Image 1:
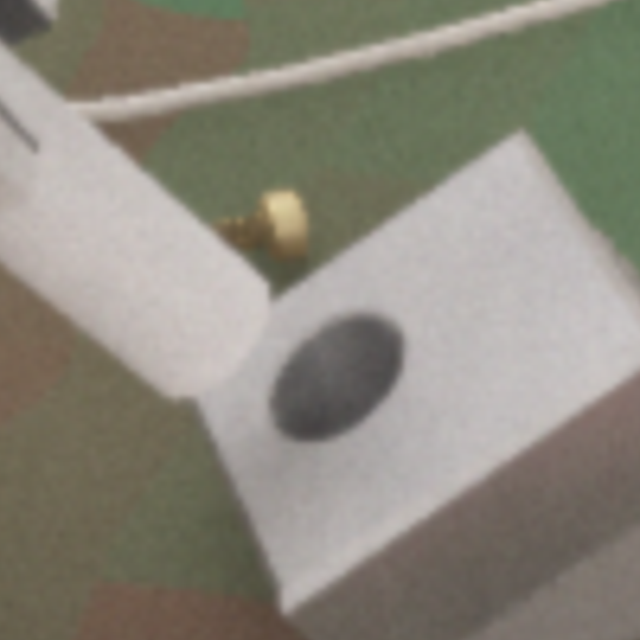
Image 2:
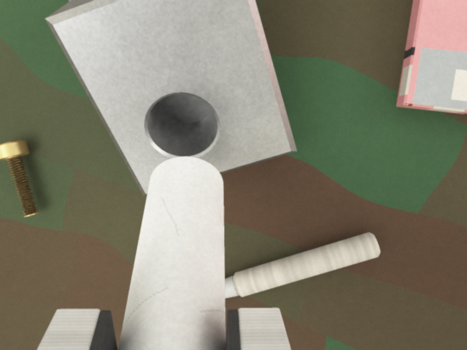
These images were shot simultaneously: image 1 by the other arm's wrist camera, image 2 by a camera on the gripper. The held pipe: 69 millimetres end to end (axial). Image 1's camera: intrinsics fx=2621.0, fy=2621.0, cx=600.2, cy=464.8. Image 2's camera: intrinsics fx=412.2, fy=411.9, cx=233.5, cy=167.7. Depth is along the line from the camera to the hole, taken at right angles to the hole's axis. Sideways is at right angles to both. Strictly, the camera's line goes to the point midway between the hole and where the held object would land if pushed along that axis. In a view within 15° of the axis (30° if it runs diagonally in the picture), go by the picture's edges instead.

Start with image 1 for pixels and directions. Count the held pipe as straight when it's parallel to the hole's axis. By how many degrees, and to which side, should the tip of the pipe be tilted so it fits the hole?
6° to the left
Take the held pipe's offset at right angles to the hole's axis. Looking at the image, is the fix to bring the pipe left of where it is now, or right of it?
The fix is to bring it right.
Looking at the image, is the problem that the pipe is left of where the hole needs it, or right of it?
It's left of it.
